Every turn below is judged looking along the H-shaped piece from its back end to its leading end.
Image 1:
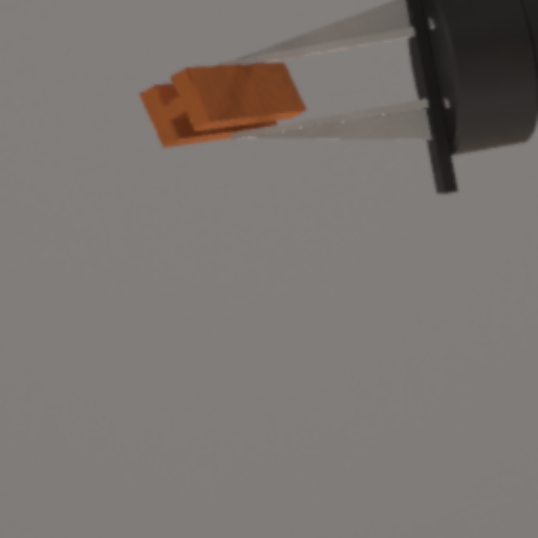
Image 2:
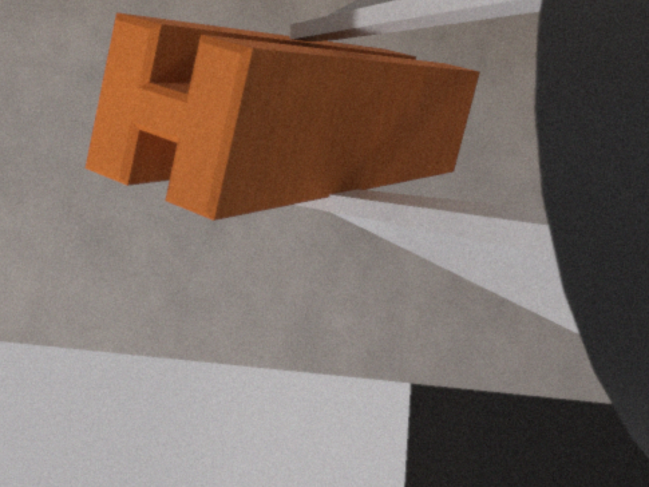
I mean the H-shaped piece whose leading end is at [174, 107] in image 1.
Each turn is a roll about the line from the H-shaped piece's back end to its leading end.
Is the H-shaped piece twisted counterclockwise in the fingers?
no
